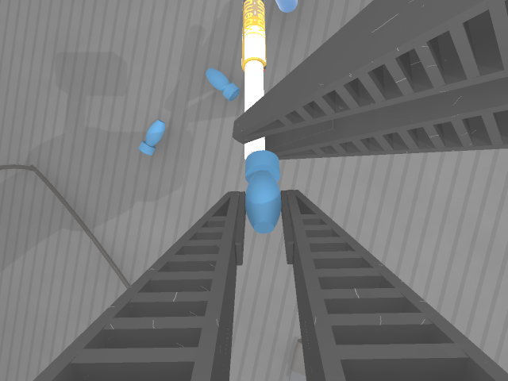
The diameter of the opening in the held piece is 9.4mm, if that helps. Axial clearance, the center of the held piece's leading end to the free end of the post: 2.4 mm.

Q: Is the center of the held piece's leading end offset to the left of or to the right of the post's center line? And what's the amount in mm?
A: right, 3.1 mm

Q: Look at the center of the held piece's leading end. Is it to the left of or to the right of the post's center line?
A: right

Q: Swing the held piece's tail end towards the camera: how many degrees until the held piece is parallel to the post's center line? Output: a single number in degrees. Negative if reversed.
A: -11

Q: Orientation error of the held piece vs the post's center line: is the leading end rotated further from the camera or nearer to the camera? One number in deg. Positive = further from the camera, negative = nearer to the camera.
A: 11
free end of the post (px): (254, 157)
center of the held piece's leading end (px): (262, 161)
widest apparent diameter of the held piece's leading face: 34 px
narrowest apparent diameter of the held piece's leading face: 23 px
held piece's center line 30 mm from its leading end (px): (263, 220)
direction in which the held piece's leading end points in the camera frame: [0.00, -0.77, 0.64]
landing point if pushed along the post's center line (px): (262, 157)
